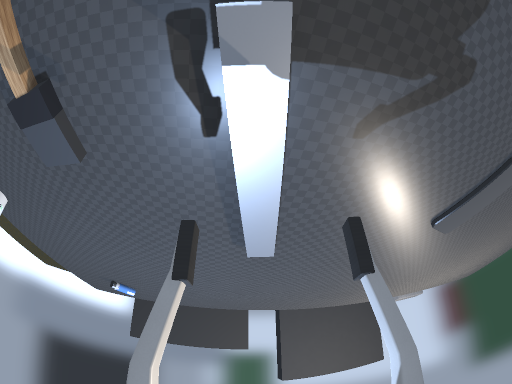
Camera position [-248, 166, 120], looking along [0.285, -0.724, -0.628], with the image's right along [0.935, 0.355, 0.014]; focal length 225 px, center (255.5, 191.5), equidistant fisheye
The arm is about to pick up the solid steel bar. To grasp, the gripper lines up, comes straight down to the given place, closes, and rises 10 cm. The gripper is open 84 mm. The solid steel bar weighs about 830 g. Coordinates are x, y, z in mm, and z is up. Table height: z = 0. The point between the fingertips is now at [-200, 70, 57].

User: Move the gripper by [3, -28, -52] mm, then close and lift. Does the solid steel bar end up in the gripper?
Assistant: Yes.

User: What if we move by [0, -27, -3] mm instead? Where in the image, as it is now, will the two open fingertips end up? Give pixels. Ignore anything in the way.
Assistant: [192, 240] and [318, 238]

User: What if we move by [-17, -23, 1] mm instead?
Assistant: [167, 238] and [301, 238]

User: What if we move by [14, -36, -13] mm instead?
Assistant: [211, 236] and [324, 234]

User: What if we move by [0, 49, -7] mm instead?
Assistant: [218, 153] and [398, 156]
